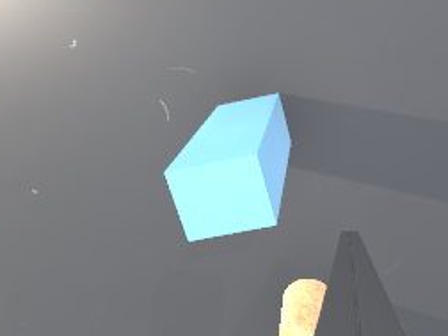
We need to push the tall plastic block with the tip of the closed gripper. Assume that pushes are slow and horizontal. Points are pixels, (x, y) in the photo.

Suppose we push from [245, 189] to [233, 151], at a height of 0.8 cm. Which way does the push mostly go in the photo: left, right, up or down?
up

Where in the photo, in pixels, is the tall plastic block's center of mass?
[241, 153]

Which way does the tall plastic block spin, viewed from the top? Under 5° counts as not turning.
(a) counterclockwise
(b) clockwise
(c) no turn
b
